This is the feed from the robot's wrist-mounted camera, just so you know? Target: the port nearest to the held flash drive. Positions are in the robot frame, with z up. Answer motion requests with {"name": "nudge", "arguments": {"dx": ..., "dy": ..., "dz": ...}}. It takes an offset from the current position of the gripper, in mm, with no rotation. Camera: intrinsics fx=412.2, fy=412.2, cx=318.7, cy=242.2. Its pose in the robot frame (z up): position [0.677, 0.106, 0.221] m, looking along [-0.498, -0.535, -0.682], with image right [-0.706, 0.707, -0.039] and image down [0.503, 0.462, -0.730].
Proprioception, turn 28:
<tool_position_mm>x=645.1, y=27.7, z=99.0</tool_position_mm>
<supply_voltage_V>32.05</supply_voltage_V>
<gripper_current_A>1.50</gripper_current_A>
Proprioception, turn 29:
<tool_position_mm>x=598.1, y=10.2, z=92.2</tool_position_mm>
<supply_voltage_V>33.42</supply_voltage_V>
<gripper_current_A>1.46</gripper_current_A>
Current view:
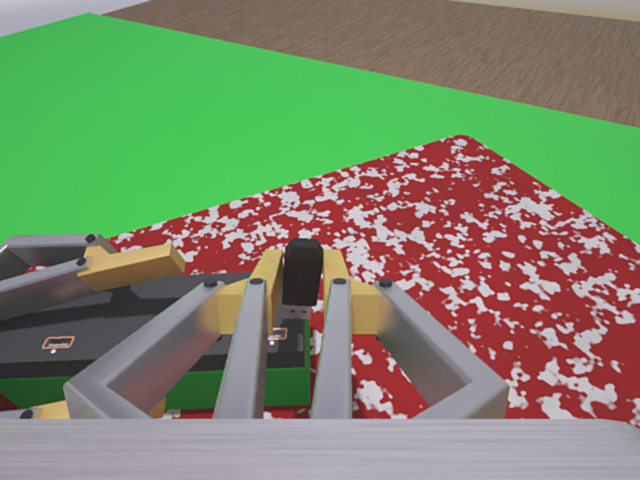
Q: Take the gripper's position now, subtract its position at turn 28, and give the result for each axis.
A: x=-47.0, y=-17.5, z=-6.8
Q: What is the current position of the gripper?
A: x=598.1, y=10.2, z=92.2
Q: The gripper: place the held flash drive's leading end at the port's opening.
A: {"name": "nudge", "arguments": {"dx": 13.0, "dy": -4.8, "dz": -6.8}}
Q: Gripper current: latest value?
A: 1.46 A
